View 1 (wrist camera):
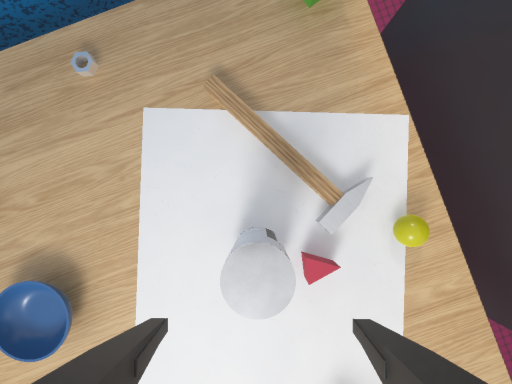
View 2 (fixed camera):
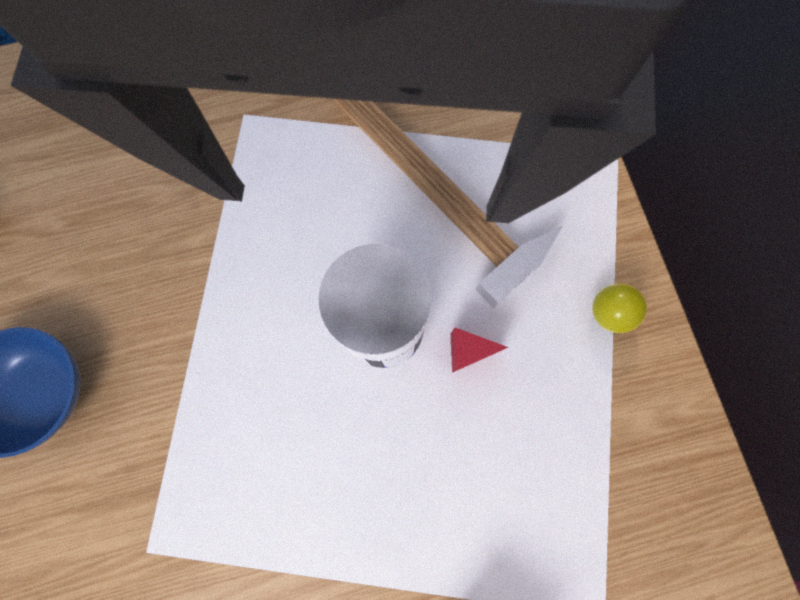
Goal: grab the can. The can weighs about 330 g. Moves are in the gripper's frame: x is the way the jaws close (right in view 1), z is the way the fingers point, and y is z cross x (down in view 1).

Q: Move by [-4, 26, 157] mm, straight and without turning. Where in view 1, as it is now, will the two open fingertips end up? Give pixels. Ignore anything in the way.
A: [214, 279] and [298, 279]

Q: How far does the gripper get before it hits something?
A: All the way

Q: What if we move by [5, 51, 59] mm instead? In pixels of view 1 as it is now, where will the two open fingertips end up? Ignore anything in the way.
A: [202, 357] and [330, 358]

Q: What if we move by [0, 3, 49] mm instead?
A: [192, 293] and [327, 294]

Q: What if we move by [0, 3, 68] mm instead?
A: [199, 284] and [320, 284]

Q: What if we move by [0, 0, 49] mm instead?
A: [192, 289] and [327, 290]

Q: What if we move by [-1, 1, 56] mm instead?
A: [194, 287] and [323, 287]

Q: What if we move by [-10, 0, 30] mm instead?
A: [169, 300] and [318, 300]

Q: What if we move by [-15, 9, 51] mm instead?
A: [171, 302] and [304, 302]
